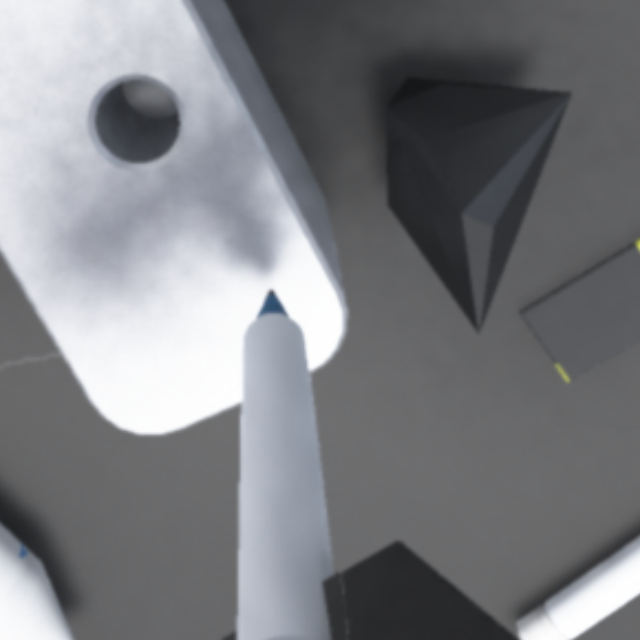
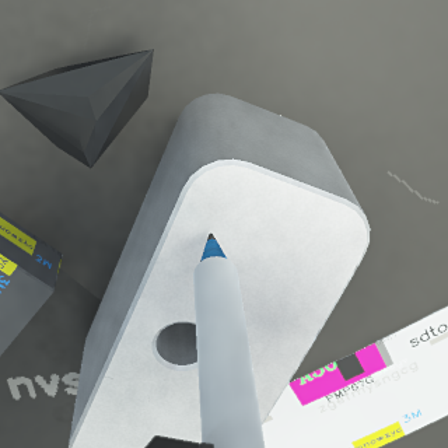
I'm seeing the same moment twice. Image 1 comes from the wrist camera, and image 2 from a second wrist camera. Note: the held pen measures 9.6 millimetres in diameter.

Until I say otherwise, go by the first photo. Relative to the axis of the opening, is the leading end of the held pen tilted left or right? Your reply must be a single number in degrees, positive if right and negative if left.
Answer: -1
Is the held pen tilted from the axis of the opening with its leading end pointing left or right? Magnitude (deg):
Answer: Left, 1 degree
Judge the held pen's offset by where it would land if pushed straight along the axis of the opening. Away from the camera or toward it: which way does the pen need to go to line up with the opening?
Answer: toward
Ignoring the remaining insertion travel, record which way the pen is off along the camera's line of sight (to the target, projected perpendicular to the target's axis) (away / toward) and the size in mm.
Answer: Away, 24 mm
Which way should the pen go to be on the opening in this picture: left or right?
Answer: left
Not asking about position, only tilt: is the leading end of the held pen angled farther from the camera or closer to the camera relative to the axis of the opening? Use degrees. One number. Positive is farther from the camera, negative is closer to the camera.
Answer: 0
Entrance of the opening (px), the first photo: (136, 123)
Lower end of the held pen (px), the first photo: (271, 291)
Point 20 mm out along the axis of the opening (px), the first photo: (120, 155)
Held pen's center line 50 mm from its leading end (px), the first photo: (279, 451)
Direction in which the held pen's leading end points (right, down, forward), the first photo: [0.07, -0.31, 0.95]
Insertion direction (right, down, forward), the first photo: [0.08, -0.30, 0.95]
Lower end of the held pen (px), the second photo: (210, 235)
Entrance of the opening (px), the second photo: (182, 346)
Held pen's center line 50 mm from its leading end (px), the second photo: (224, 360)
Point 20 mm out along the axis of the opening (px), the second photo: (184, 395)
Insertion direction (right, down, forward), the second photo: [0.01, -0.39, 0.92]
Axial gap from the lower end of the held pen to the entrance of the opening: 3 mm
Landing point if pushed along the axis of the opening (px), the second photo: (210, 228)
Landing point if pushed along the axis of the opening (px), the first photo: (271, 283)
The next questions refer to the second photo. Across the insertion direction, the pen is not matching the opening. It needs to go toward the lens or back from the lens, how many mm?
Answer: Back from the lens, 35 mm.
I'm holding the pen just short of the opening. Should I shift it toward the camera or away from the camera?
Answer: I should shift it away from the camera.
